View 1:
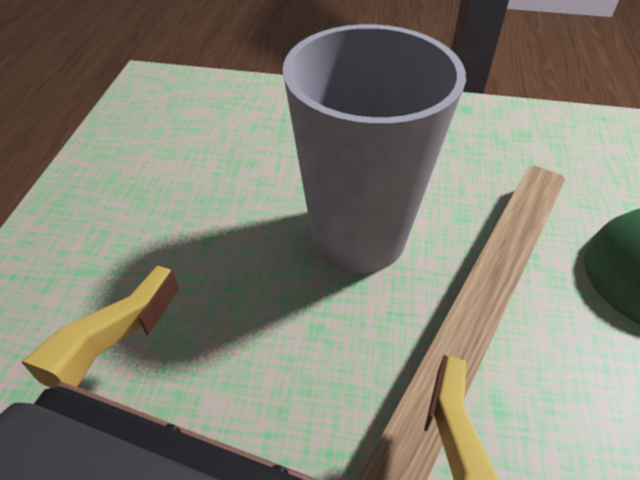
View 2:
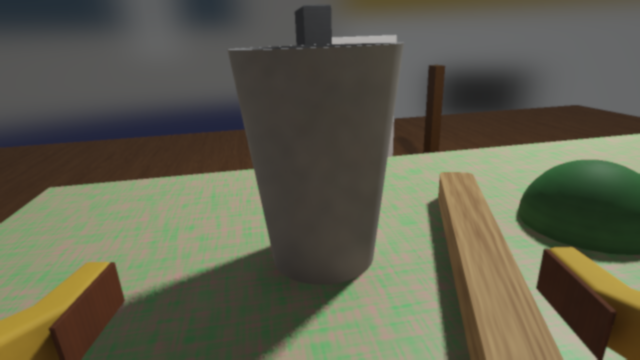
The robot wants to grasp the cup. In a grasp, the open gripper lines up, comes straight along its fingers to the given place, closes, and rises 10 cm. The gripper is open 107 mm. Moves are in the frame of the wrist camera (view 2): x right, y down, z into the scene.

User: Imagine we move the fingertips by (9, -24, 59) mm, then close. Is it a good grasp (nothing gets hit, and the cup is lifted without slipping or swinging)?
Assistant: No.

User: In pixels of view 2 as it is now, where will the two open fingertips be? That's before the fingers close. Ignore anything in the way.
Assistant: (219, 183) and (478, 175)
